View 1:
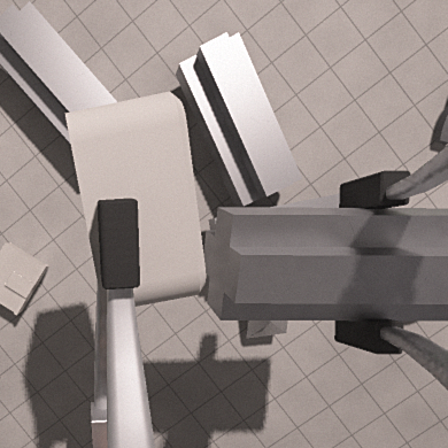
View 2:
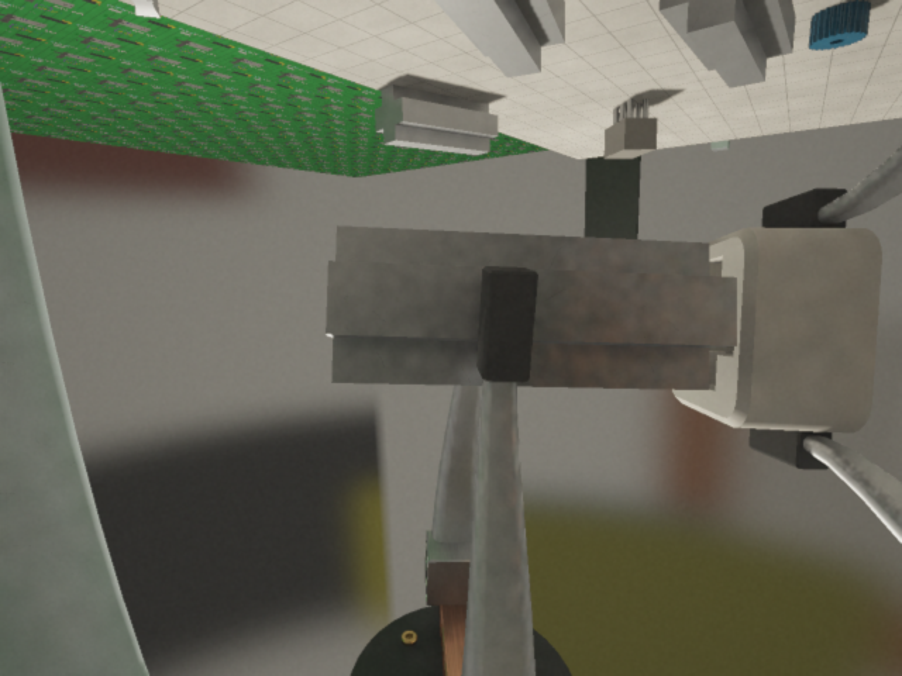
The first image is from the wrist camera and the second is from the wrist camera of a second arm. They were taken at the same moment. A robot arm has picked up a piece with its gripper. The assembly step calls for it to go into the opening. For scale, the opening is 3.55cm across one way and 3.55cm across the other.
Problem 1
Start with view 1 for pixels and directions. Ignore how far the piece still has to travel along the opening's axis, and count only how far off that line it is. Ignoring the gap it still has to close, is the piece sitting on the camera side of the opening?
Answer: No
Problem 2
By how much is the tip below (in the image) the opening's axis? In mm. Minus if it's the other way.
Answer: 19
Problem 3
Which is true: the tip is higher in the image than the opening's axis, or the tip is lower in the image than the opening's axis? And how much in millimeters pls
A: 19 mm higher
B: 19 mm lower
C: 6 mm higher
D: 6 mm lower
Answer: B
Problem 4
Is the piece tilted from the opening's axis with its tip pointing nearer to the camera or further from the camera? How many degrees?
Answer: 2° nearer
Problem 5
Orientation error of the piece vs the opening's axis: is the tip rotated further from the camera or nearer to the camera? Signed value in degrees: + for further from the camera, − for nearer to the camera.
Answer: -2
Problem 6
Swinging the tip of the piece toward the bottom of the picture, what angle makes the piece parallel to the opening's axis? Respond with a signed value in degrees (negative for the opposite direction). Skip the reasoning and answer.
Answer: 11
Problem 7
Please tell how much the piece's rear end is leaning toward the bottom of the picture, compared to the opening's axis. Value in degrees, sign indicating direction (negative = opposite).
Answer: 11
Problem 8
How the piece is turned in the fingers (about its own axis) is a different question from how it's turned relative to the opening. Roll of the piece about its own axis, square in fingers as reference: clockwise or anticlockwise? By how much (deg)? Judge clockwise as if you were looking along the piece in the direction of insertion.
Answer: 16° anticlockwise
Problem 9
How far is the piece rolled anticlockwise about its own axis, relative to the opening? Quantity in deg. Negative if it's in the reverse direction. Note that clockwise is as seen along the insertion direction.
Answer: 5
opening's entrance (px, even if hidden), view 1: (177, 208)
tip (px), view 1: (219, 263)
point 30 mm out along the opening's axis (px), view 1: (274, 189)
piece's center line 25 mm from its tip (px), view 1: (296, 263)
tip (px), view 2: (691, 319)
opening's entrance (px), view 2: (706, 323)
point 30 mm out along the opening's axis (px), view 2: (596, 320)
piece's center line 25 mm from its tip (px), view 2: (590, 315)
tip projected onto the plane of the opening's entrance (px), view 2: (739, 320)
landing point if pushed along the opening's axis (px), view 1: (185, 269)
